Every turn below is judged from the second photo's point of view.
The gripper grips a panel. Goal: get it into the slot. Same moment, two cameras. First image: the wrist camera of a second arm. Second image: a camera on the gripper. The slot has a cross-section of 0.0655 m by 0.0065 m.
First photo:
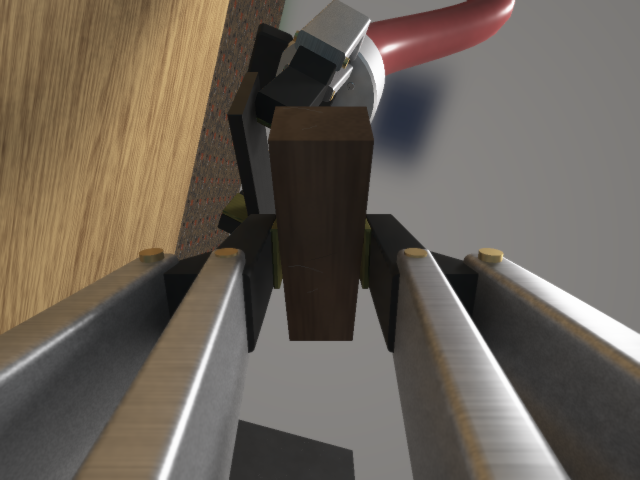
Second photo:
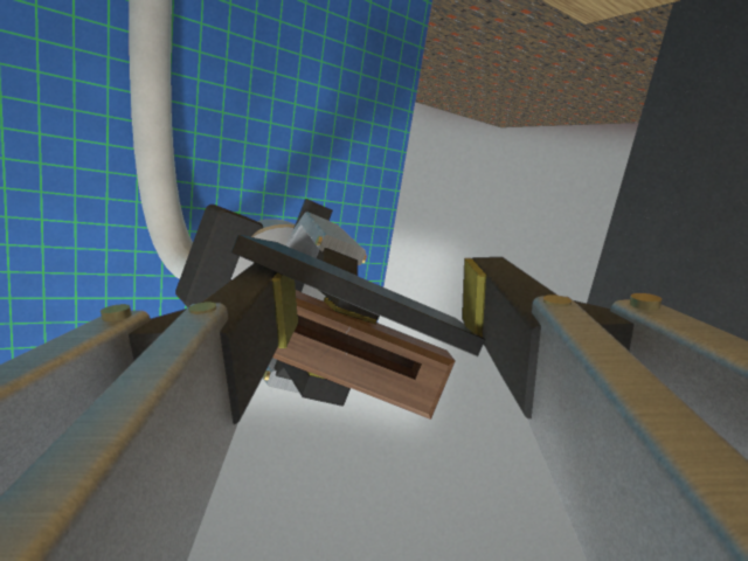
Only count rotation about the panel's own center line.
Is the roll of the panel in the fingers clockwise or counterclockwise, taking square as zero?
clockwise
